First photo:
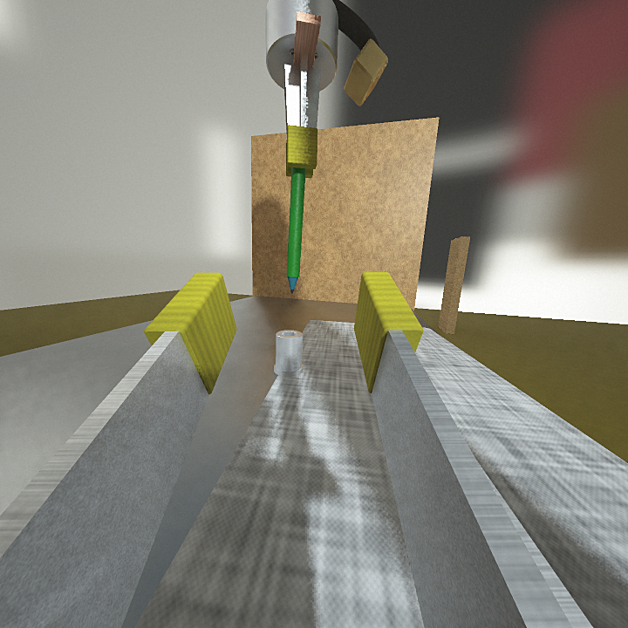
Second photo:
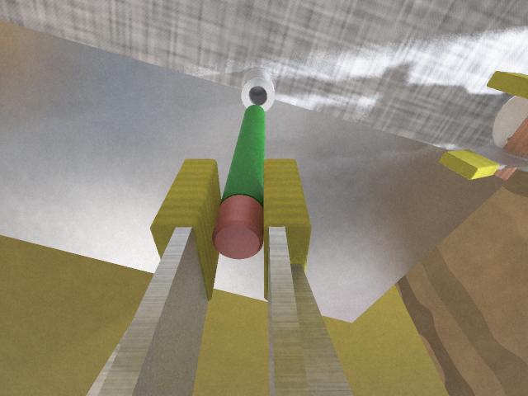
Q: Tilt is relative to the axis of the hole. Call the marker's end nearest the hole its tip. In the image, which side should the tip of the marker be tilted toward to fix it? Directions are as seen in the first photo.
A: Right

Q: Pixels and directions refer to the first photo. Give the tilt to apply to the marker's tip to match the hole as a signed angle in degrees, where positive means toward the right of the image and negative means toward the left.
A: +1.7°

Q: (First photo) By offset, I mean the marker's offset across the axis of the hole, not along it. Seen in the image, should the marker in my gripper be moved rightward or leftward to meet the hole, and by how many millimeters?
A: Leftward, 1.8 mm
